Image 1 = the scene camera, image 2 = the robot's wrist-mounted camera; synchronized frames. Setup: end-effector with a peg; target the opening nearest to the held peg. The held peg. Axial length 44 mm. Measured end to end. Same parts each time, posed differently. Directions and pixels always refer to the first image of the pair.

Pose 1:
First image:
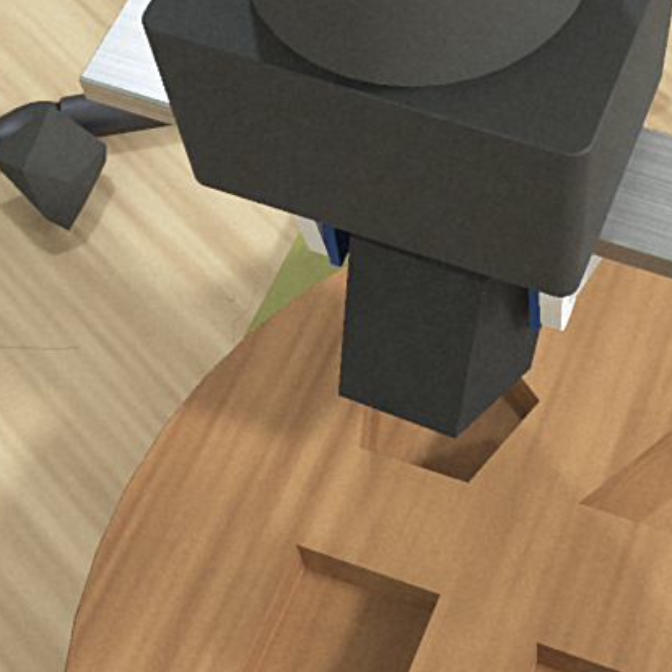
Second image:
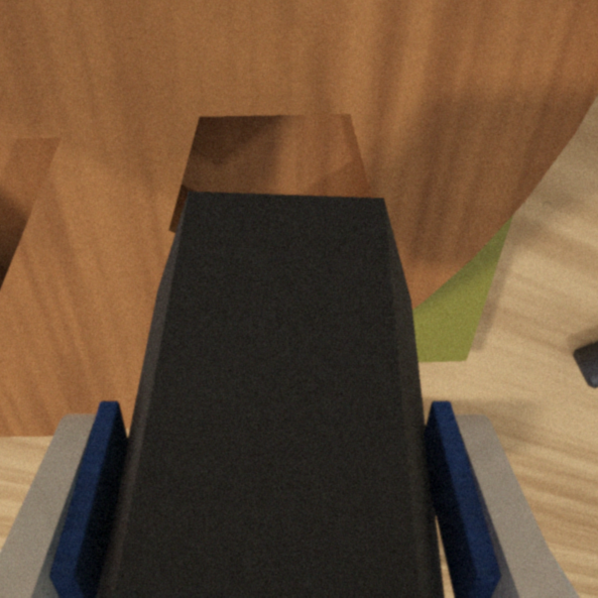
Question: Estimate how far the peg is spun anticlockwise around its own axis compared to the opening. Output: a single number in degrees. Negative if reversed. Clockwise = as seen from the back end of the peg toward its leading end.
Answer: 0
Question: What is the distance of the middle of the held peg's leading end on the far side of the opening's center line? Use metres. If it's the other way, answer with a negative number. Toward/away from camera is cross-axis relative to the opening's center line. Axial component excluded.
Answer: -0.0030
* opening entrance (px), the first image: (442, 398)

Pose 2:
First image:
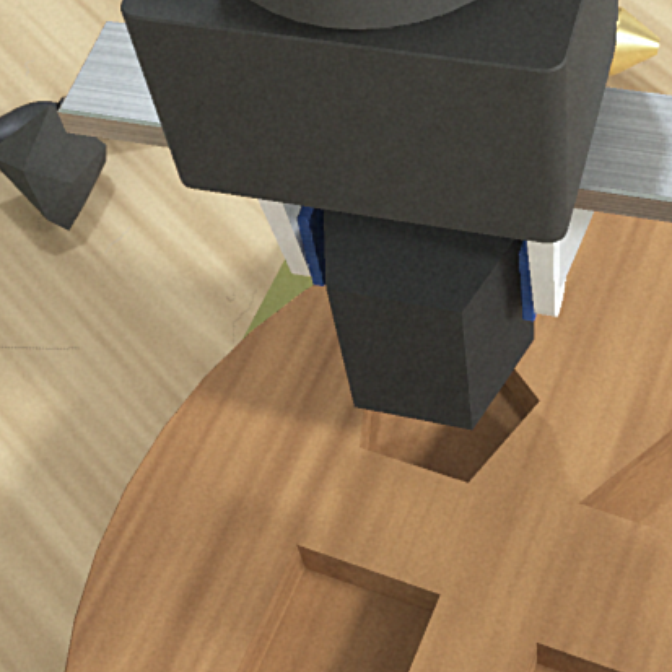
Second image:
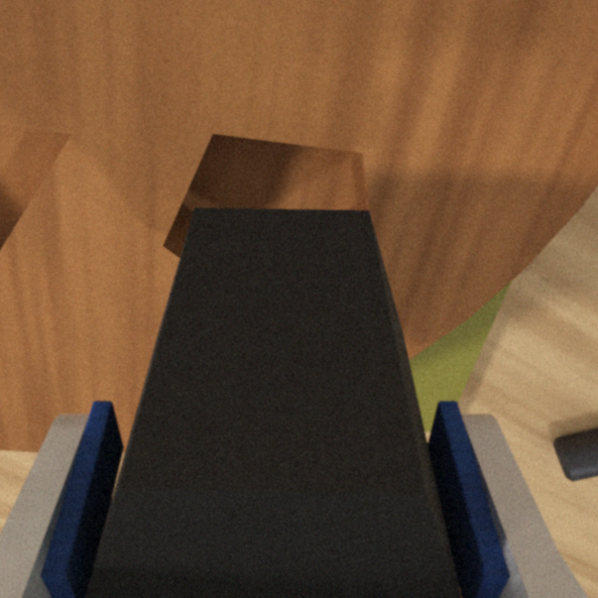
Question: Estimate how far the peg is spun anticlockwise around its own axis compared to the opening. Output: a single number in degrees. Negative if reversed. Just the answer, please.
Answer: +7
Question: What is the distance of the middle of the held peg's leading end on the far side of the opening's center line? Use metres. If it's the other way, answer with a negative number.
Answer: +0.0024
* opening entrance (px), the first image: (442, 398)

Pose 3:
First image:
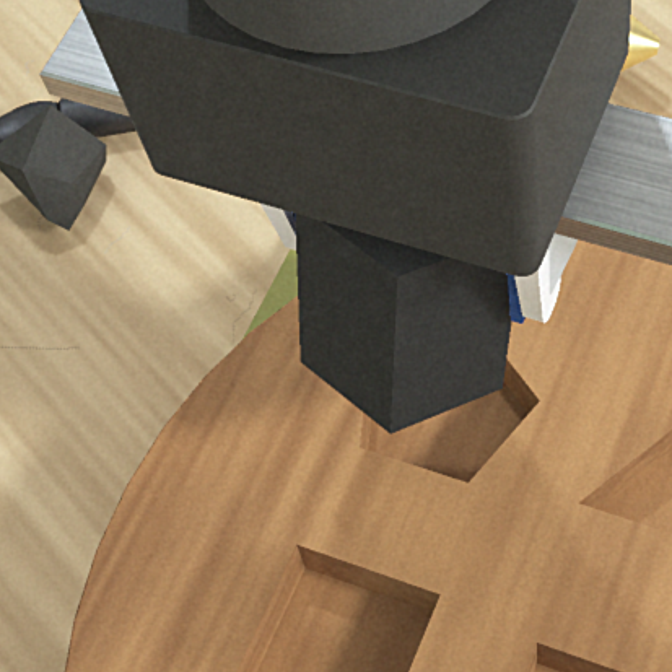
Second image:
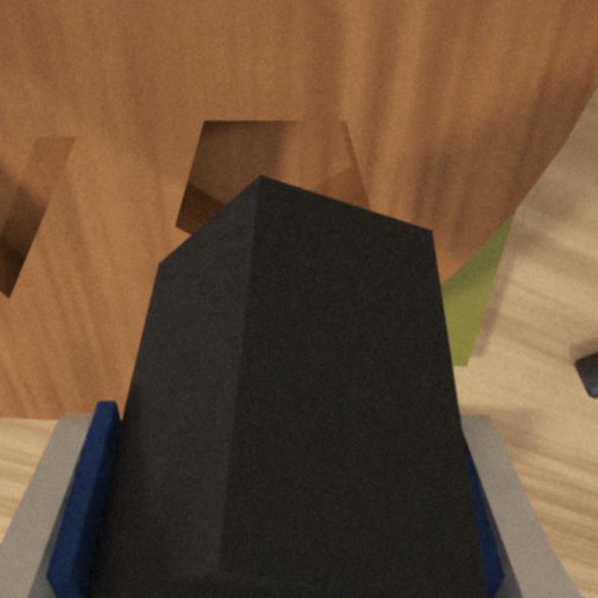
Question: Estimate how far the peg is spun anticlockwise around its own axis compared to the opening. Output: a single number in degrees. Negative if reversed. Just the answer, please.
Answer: -22
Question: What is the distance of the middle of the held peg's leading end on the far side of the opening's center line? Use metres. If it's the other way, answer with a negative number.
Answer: -0.0035
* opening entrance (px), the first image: (442, 398)

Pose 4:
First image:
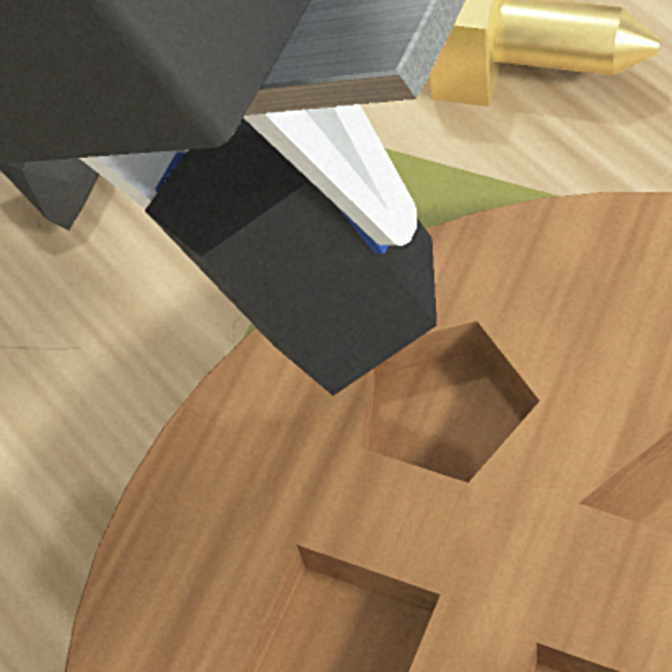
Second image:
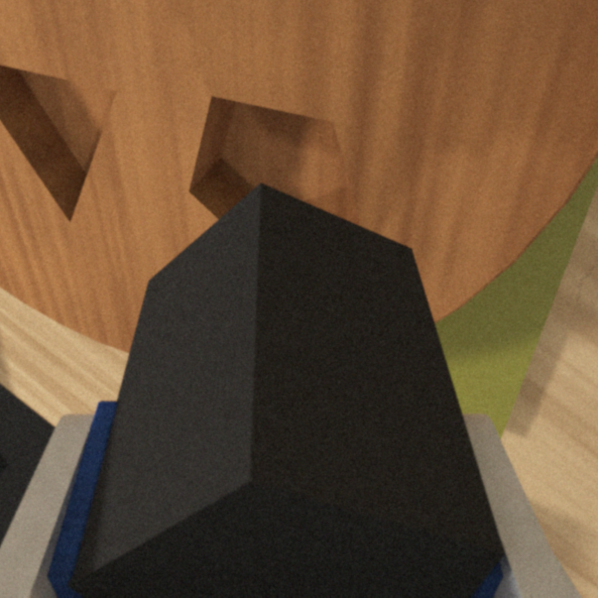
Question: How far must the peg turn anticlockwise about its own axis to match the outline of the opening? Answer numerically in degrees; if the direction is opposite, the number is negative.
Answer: +27
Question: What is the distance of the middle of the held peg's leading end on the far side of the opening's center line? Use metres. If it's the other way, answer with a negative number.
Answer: +0.0079
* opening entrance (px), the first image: (442, 398)
